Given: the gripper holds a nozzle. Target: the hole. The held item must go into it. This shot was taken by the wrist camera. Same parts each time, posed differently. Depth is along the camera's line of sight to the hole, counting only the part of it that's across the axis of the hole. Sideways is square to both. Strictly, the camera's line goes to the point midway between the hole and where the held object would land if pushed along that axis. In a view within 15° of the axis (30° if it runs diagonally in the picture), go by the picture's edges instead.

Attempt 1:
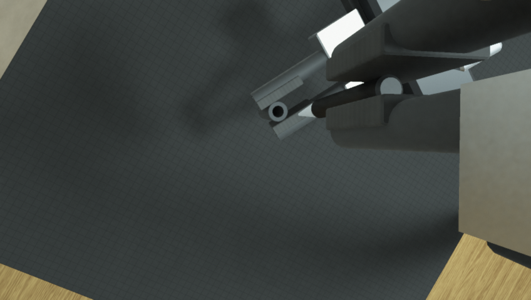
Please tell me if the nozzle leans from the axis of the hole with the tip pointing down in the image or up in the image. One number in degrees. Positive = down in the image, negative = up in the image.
6
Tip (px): (299, 114)
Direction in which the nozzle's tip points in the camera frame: [-0.18, -0.02, 0.98]
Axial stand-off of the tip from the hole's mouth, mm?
Hard to tell at this size: about 49 to 74 mm. A closer look would help.

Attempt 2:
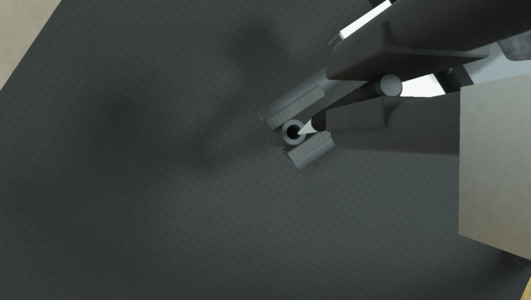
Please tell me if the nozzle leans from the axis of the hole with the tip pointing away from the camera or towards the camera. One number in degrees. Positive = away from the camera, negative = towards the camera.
-1
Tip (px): (299, 133)
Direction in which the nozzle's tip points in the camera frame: [-0.18, 0.10, 0.98]
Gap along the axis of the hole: 2.4 mm

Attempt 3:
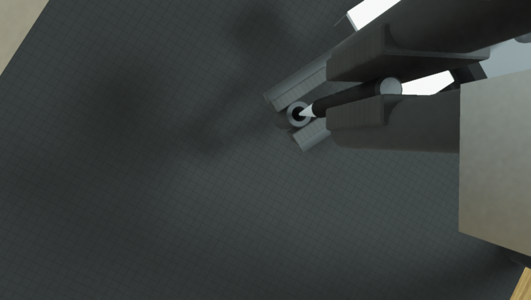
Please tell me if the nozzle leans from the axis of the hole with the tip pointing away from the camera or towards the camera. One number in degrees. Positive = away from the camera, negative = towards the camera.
0
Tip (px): (300, 114)
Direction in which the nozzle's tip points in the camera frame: [-0.18, -0.03, 0.98]
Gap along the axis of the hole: 1.6 mm

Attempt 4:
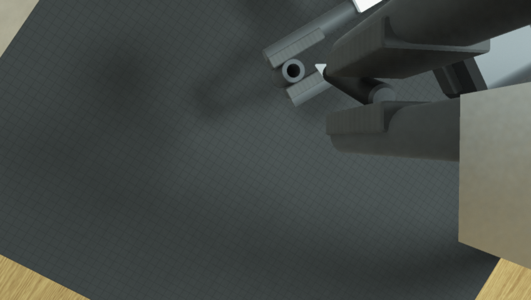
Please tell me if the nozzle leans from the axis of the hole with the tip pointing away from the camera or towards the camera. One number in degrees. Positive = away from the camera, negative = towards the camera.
12
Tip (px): (316, 65)
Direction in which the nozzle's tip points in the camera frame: [-0.07, -0.33, 0.94]
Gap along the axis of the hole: 23.8 mm

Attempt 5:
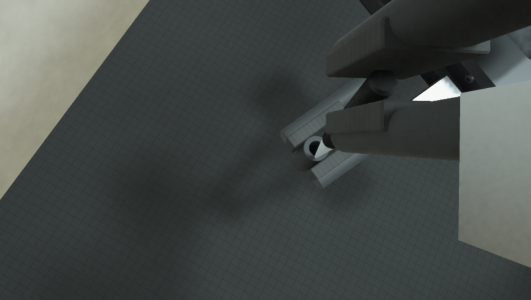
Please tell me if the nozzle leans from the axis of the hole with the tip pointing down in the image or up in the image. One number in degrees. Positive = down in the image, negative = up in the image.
2
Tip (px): (316, 156)
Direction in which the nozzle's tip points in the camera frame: [-0.07, 0.25, 0.97]
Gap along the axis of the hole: 0.2 mm

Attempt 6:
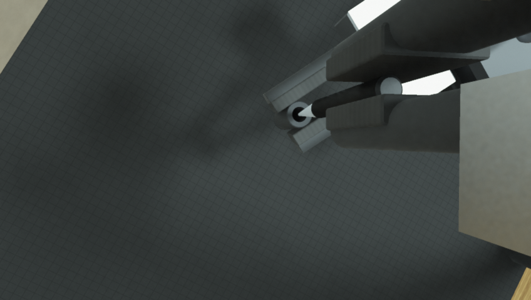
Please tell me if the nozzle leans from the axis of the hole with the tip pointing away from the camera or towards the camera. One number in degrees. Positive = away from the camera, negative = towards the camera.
0
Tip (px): (299, 114)
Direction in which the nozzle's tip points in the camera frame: [-0.18, -0.02, 0.98]
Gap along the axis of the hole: 0.2 mm

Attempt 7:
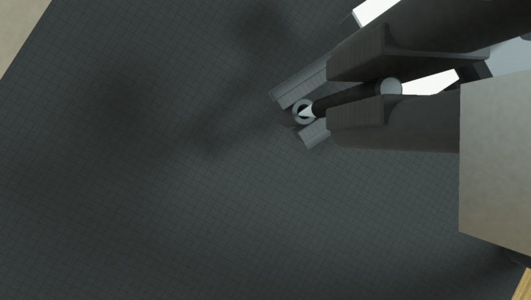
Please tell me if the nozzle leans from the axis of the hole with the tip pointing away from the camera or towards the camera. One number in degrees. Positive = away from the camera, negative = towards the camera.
0
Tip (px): (299, 114)
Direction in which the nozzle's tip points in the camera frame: [-0.18, -0.02, 0.98]
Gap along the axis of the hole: 1.7 mm

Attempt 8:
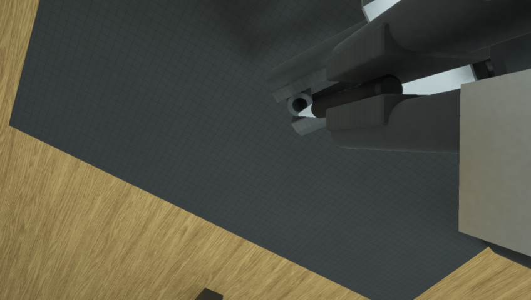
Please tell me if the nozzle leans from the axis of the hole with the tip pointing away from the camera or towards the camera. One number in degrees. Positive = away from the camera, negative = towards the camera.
29
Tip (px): (299, 114)
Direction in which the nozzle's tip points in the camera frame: [-0.18, -0.02, 0.98]
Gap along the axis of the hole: 3.3 mm
